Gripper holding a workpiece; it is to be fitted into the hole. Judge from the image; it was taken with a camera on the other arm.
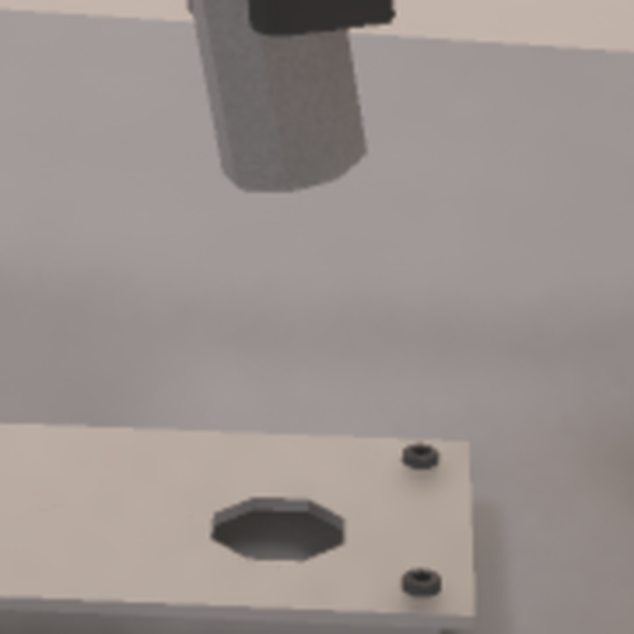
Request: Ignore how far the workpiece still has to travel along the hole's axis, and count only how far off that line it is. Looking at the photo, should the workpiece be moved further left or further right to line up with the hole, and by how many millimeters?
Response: Further left, 1 mm
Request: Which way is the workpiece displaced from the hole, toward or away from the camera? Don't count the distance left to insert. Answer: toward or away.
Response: toward
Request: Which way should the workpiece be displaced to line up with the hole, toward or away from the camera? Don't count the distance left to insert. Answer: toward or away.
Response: away
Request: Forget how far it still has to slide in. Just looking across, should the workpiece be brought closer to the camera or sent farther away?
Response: farther away
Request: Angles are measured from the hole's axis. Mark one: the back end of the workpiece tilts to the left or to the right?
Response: left
